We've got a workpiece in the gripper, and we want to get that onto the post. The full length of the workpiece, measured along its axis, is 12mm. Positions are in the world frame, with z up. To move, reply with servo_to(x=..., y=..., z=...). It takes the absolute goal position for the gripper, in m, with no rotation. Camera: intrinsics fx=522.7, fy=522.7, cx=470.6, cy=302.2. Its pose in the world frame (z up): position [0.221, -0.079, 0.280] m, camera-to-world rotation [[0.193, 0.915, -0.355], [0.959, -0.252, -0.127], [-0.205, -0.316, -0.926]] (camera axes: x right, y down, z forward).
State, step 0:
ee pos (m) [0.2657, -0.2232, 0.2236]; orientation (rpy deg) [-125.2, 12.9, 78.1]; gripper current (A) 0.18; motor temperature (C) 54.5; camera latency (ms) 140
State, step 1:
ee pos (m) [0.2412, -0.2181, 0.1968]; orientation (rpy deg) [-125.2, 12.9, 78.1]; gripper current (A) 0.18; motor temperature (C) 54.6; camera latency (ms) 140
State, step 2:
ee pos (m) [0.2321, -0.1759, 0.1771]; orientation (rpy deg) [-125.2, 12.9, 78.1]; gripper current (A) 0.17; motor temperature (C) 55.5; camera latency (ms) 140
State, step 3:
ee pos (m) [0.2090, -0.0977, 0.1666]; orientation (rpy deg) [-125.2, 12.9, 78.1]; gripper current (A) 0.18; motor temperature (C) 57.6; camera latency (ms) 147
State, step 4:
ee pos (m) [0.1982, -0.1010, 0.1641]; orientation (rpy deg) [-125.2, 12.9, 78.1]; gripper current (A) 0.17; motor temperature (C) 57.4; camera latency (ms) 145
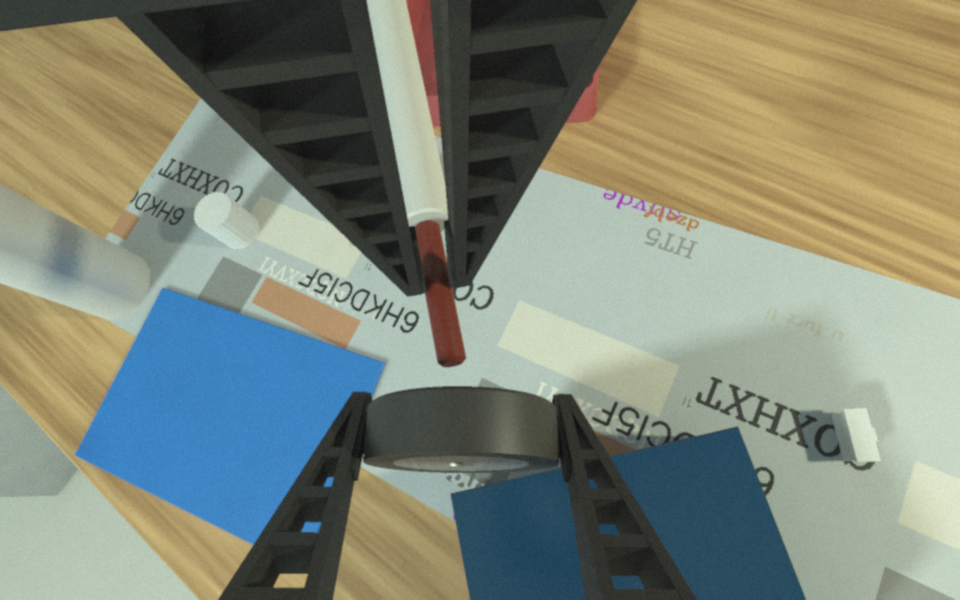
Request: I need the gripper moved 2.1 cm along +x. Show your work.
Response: Now at [0.1982, -0.1010, 0.1641]
Move by [0.0210, 0.0000, 0.0000]
x: 0.1982 + 0.0210 = 0.2192
y: -0.1010 + 0.0000 = -0.1010
z: 0.1641 + 0.0000 = 0.1641
Answer: servo_to(x=0.2192, y=-0.1010, z=0.1641)

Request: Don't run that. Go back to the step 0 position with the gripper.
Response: servo_to(x=0.2657, y=-0.2232, z=0.2236)

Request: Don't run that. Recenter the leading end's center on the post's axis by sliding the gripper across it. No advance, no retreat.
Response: servo_to(x=0.1983, y=-0.0997, z=0.1719)
